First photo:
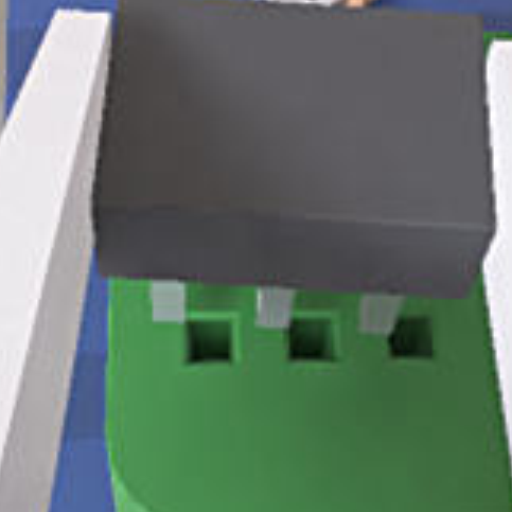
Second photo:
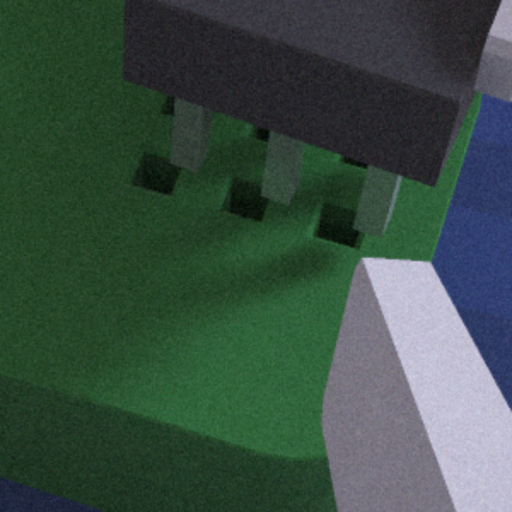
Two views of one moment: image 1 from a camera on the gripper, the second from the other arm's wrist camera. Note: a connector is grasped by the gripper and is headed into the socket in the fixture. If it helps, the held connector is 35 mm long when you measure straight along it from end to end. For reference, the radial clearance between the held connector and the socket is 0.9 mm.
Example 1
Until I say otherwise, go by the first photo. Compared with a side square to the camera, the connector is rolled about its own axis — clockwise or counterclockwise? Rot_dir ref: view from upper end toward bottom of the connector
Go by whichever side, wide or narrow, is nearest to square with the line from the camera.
Counterclockwise

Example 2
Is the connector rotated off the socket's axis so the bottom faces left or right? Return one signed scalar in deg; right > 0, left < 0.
0

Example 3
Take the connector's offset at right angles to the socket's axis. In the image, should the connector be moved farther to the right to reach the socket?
Yes

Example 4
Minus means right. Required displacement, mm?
-4.6 mm

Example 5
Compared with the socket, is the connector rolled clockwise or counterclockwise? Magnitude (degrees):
Clockwise, 5°

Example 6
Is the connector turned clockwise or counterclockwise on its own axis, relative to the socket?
Clockwise
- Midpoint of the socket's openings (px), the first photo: (308, 290)
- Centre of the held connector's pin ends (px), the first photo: (274, 266)
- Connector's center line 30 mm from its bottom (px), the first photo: (294, 128)
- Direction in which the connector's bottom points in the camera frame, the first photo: [-0.07, 0.54, 0.84]
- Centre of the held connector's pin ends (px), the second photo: (297, 152)
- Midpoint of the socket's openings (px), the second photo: (261, 159)
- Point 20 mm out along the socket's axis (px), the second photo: (276, 59)
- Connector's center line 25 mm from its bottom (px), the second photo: (320, 20)
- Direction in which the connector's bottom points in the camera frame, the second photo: [0.05, 0.46, 0.89]
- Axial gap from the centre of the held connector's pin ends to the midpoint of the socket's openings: 4.7 mm
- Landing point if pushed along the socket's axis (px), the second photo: (293, 174)
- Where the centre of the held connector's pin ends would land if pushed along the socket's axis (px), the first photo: (271, 284)

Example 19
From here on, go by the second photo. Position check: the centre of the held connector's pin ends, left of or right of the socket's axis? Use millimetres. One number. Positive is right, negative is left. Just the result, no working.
+4.3

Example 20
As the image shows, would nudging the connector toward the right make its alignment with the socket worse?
Yes
